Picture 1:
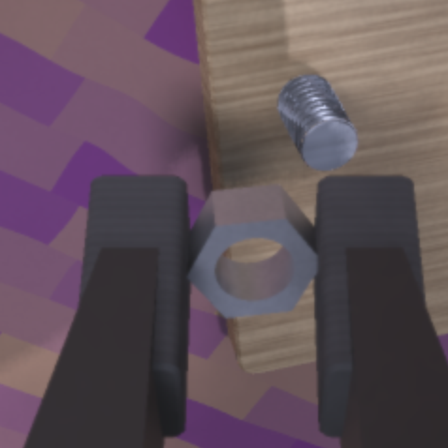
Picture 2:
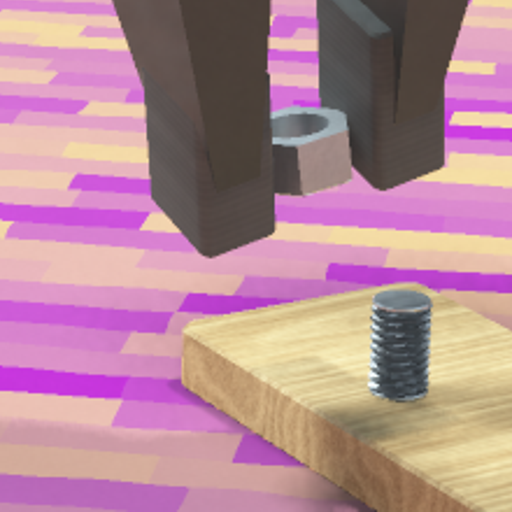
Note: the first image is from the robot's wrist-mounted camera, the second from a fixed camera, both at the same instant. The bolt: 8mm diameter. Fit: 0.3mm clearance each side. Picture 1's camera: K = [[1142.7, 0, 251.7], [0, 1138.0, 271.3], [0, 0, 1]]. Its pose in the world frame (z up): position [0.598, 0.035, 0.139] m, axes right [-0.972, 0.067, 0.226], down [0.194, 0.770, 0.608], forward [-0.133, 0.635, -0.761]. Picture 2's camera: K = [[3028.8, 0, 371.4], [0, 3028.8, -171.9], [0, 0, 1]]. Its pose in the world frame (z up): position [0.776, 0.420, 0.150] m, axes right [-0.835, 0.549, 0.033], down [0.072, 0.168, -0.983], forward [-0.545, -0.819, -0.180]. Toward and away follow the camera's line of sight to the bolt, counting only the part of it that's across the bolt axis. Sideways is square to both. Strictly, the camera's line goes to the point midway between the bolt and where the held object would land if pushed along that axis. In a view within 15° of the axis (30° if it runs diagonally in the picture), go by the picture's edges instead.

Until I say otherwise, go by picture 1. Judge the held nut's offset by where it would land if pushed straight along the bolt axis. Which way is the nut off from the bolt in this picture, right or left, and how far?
Left, 13.0 mm
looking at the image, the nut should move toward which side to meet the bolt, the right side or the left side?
the right side
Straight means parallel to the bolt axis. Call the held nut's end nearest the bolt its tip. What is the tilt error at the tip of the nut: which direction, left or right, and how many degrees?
Right, 8°
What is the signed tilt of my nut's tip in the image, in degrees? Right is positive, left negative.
8°
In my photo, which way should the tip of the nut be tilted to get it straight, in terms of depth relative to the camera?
Toward the camera
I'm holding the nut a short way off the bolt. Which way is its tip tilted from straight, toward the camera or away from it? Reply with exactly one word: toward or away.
away
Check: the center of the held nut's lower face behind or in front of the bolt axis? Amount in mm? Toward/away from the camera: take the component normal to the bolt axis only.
in front, 6.6 mm
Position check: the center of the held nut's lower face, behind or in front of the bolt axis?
in front
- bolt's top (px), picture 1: (329, 146)
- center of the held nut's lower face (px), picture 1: (249, 232)
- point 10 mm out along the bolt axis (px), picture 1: (352, 190)
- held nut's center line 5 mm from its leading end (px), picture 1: (253, 259)
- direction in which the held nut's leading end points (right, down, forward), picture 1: [-0.08, -0.62, 0.78]
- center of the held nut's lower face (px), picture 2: (300, 176)
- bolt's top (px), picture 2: (401, 298)
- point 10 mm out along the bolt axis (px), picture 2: (404, 223)
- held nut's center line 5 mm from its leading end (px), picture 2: (296, 139)
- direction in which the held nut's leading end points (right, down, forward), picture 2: [0.10, 0.96, 0.25]
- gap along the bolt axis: 17.5 mm
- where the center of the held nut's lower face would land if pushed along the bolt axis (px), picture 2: (296, 311)
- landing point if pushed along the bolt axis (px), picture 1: (218, 150)
